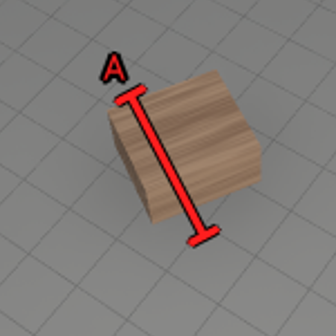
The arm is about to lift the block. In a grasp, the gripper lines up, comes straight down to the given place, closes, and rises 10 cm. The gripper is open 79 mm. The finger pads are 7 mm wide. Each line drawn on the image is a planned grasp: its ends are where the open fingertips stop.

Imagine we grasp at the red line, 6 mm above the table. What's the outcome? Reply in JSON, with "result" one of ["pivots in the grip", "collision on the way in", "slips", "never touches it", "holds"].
{"result": "holds"}
